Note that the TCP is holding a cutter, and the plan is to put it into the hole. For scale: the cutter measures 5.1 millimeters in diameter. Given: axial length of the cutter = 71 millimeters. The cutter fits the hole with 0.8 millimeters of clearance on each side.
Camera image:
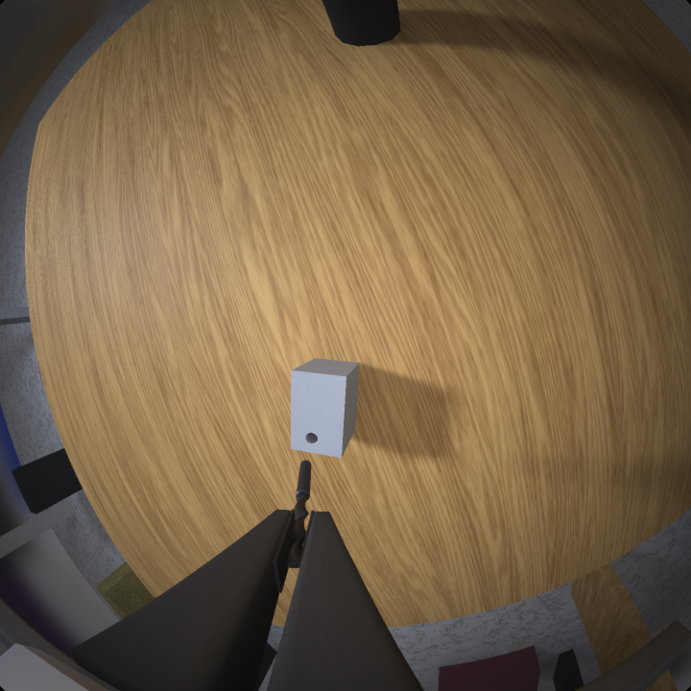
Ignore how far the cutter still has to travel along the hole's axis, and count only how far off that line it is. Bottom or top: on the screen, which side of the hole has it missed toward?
top

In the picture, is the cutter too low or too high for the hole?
It's too high in the picture.

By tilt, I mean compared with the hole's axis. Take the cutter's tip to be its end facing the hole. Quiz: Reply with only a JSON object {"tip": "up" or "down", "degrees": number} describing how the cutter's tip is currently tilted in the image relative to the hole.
{"tip": "down", "degrees": 8}

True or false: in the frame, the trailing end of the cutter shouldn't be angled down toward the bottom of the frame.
False

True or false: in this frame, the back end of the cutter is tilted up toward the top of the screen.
True

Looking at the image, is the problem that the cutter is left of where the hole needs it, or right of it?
It's right of it.

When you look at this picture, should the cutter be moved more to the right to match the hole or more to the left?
left

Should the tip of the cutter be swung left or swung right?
It should be swung right.

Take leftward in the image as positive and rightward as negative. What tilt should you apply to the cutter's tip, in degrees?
-17°

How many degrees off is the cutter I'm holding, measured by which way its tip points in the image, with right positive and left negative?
-17°
